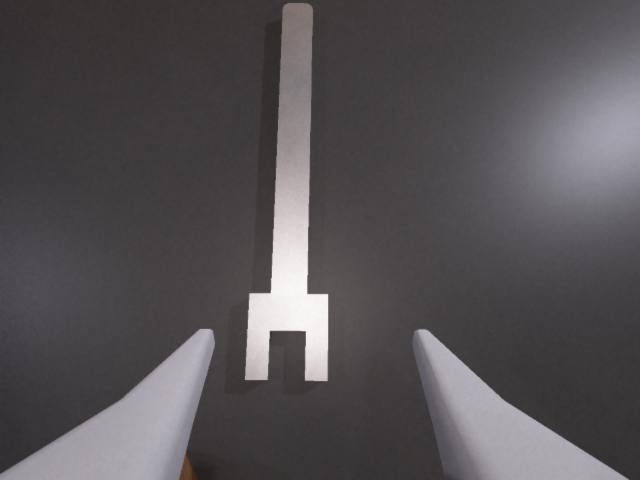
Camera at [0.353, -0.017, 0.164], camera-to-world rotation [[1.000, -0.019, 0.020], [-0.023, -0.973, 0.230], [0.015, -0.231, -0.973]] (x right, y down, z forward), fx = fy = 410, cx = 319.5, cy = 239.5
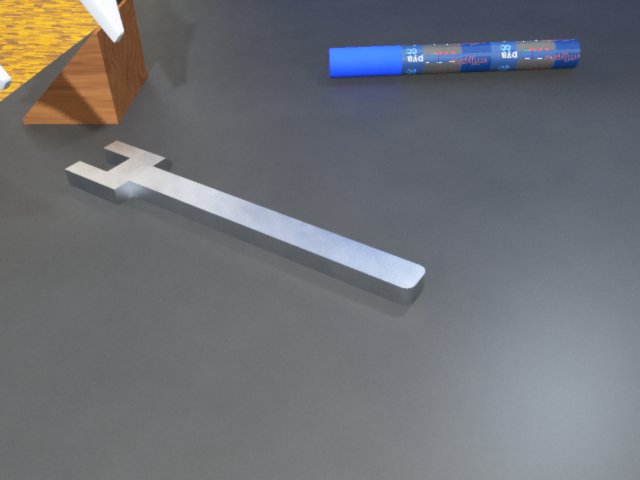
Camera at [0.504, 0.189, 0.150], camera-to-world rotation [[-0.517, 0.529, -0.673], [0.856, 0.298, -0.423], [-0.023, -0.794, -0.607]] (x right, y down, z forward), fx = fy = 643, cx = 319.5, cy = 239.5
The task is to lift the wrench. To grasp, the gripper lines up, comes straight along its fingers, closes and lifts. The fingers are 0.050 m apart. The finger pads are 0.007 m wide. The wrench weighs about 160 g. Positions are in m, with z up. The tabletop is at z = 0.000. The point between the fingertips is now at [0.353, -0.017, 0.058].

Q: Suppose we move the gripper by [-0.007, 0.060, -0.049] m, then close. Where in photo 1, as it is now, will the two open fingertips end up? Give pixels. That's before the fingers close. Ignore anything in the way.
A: [229, 182] and [354, 183]

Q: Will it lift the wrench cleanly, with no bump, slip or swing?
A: No

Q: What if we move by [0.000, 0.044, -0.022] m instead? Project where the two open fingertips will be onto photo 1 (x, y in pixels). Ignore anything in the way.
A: [234, 198] and [387, 199]

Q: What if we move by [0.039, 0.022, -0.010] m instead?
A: [361, 255] and [533, 256]

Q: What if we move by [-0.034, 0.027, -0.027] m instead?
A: [132, 253] and [284, 254]

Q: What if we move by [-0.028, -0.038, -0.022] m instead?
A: [128, 477] and [306, 477]
